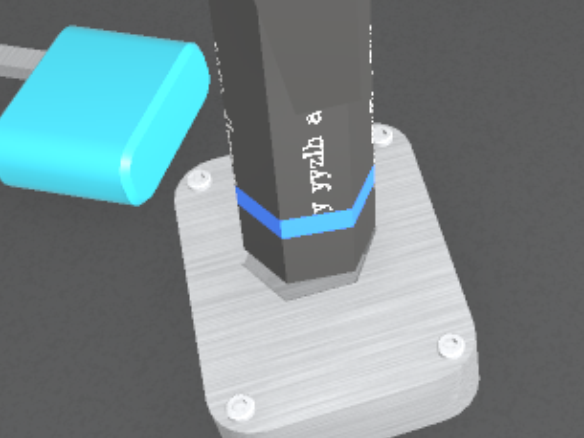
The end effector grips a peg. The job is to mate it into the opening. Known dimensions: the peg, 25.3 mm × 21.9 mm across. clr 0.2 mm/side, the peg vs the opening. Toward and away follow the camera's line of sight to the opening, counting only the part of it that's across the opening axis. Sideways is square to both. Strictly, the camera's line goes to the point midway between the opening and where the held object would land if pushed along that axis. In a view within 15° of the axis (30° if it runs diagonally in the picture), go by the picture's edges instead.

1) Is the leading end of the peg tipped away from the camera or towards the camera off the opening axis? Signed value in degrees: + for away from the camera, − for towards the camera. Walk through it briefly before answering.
Leading end at (311, 237)
20 mm back along its center line: (304, 160)
If it were straight, that would be at (293, 170)
The difference has a component of 8.7 px away from the camera
At about 4.13 px/mm, that's 8.7 / 4.13 = 2.1 mm
Its top leans asin(2.1 / 20) = 6° that way, so its leading end points towards the camera
=> -6

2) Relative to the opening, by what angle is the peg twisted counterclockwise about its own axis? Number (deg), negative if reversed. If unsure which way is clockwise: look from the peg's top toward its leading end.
0

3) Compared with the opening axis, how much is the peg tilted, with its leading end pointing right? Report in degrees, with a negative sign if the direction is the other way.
-7

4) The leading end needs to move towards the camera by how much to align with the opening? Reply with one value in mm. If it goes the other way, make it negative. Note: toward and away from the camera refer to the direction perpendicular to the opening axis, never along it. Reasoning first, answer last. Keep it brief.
Leading end at (311, 237), opening at (309, 244)
Gap along the axis ≈ 3.0 mm
Pushed straight in, it lands at (313, 246)
Its miss has a component of 2.8 px towards the camera
Scale that way ≈ 4.03 px/mm
Offset = 2.8 / 4.03 = 0.7 mm
=> -0.7
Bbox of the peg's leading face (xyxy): [247, 195, 373, 282]
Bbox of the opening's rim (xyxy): [246, 196, 371, 296]
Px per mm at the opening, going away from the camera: 4.0
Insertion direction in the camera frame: [-0.02, 0.64, 0.77]
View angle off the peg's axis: 45°
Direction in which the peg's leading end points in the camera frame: [-0.10, 0.74, 0.66]
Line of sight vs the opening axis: 38°
